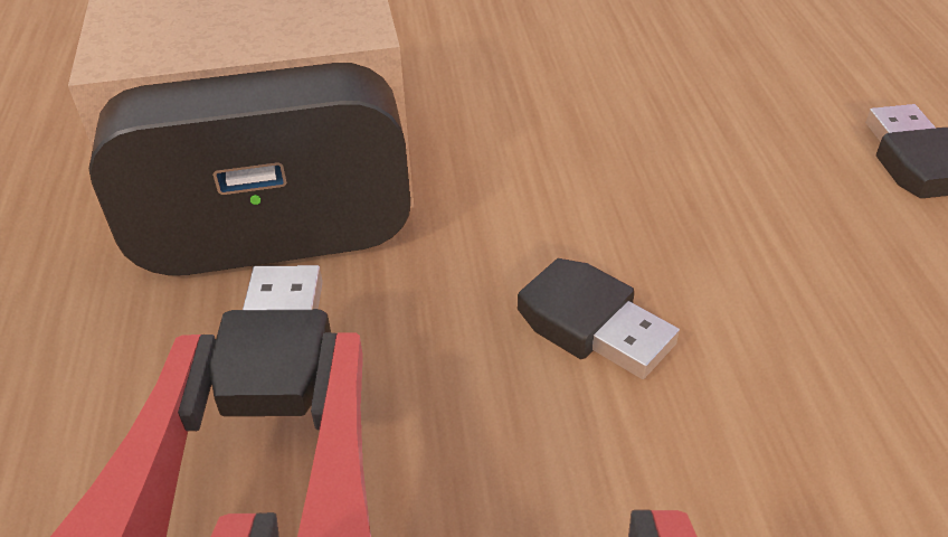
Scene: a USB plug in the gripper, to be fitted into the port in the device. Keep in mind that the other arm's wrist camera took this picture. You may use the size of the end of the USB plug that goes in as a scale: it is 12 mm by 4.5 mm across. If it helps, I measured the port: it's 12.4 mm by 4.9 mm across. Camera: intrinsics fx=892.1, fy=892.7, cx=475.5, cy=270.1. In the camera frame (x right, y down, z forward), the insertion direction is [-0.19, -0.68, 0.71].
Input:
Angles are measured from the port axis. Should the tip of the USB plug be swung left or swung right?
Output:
It should be swung left.
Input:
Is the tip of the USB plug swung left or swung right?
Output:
It's swung right.
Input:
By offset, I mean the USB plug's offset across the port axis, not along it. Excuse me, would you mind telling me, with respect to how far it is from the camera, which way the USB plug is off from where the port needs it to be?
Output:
Too far from the camera
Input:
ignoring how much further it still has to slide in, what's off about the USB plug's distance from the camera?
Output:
it's too far
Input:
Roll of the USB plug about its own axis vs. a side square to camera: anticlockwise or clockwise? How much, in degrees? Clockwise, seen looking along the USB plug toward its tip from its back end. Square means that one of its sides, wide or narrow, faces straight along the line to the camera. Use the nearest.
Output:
anticlockwise, 17.5°
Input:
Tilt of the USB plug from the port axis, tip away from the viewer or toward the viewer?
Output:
toward
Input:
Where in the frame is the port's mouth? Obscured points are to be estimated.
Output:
[250, 178]
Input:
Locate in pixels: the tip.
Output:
[288, 274]
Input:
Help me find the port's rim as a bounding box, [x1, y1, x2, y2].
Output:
[215, 164, 284, 192]
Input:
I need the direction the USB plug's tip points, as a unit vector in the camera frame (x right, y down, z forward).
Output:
[0.00, -0.70, 0.72]
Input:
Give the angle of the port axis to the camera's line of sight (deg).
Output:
37.3°
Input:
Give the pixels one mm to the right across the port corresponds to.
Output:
5.2
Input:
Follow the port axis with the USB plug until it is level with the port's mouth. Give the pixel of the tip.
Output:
[283, 190]
